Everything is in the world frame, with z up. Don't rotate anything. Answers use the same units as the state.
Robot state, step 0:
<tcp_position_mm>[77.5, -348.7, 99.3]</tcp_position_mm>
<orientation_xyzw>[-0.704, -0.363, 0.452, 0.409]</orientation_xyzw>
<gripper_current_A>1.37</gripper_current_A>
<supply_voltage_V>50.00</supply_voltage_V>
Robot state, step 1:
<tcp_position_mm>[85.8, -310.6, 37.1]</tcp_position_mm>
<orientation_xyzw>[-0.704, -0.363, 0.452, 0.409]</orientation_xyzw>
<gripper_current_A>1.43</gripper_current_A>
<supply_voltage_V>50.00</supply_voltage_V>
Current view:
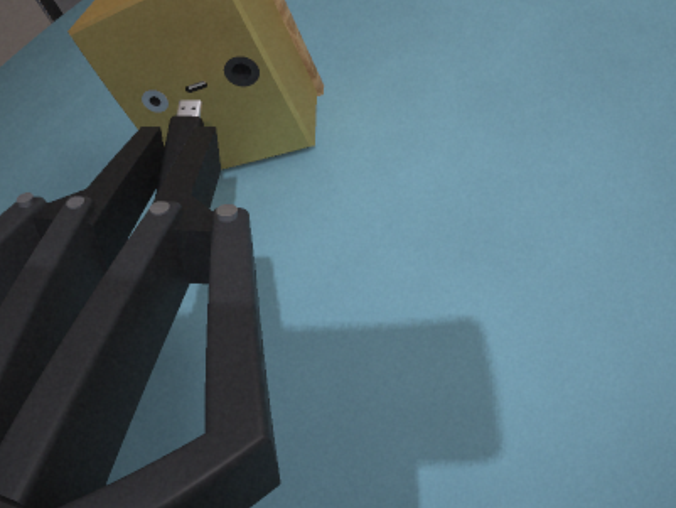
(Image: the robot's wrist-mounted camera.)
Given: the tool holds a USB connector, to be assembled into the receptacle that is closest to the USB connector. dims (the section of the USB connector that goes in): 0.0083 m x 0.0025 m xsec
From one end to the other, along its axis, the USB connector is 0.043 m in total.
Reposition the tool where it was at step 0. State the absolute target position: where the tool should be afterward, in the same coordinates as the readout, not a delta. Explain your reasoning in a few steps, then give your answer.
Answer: Now at [85.8, -310.6, 37.1]
Move by [-8.3, -38.1, 62.2]
x: 85.8 - 8.3 = 77.5
y: -310.6 - 38.1 = -348.7
z: 37.1 + 62.2 = 99.3
Answer: [77.5, -348.7, 99.3]
